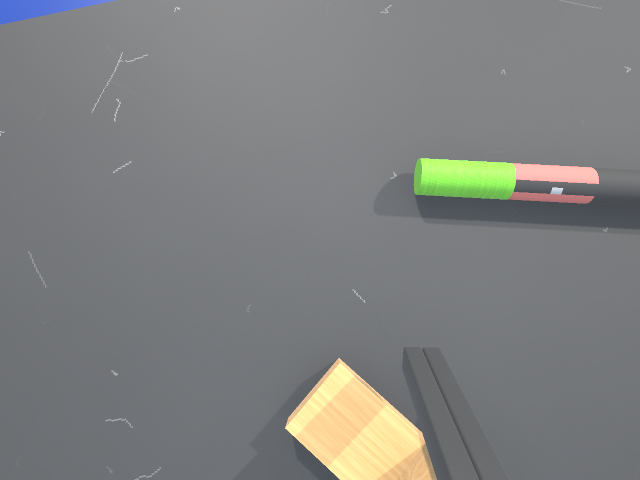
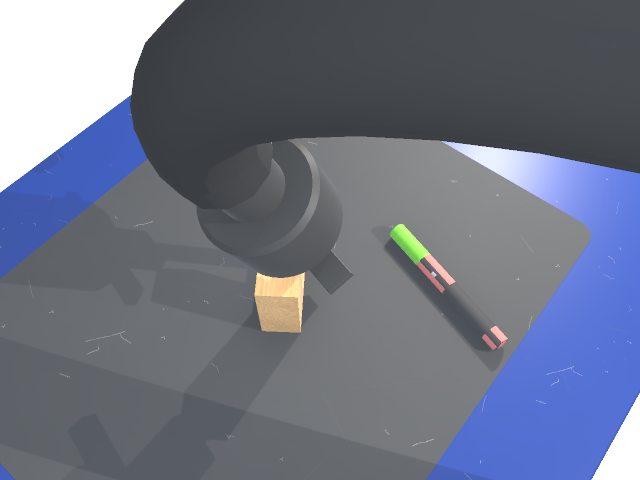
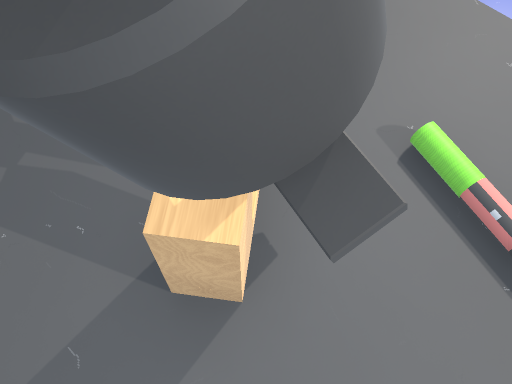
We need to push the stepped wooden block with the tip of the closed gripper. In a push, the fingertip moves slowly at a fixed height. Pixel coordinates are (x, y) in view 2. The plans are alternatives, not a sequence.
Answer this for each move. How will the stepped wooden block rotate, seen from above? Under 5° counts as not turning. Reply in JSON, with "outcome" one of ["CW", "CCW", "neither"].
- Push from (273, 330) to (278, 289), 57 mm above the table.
{"outcome": "neither"}
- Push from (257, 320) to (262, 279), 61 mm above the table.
{"outcome": "CW"}
